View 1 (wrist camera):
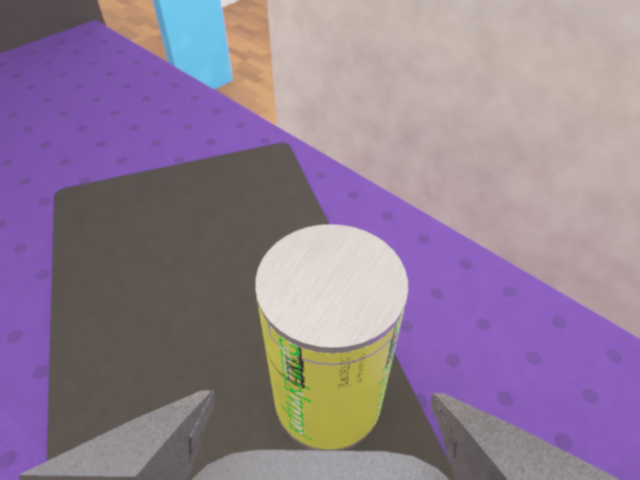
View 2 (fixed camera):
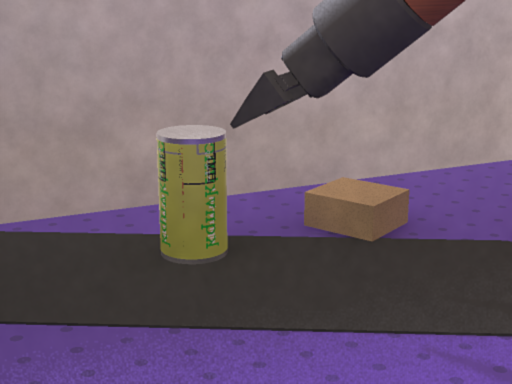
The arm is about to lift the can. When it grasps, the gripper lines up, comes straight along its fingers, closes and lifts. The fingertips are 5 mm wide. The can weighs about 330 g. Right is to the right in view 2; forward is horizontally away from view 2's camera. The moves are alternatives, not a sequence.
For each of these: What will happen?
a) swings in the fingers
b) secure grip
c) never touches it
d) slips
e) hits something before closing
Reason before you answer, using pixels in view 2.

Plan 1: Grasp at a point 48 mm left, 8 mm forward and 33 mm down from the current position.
Open fingertips: (180, 160) and (214, 145)
Their height above the table: 106 mm
Way in: a finger hits the can at (225, 133).
Answer: e

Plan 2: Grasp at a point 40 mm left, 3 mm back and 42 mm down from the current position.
Open fingertips: (187, 173) and (222, 156)
Their height above the table: 97 mm
Way in: a finger hits the can at (226, 150).
Answer: e
